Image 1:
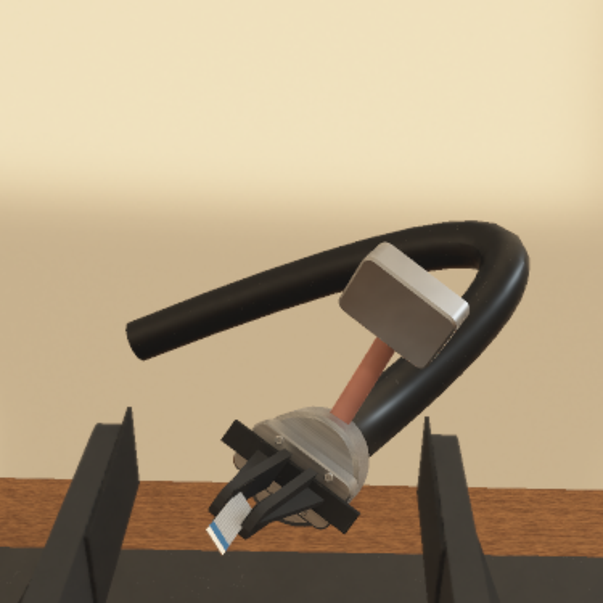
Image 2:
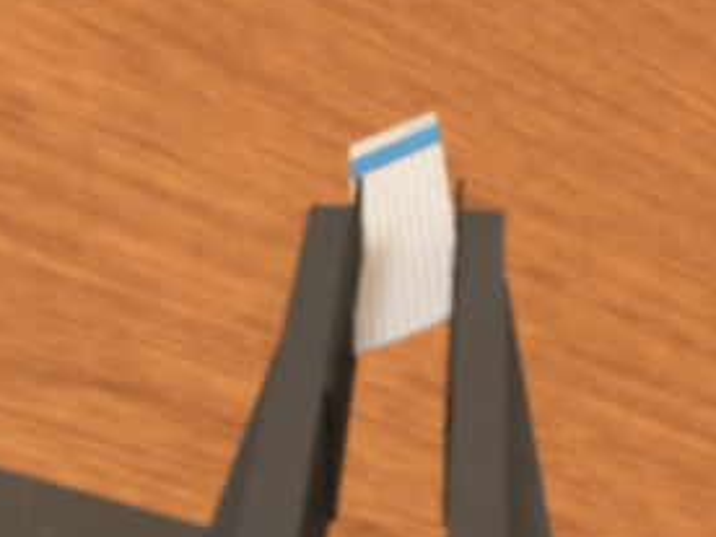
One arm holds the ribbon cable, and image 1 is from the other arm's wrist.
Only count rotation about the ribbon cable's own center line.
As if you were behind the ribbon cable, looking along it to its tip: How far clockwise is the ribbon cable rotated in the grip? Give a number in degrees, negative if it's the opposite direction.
-25
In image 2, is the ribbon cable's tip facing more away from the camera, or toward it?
away
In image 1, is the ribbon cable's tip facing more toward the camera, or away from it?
toward
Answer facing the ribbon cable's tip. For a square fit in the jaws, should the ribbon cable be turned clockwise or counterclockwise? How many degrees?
counterclockwise, 25°
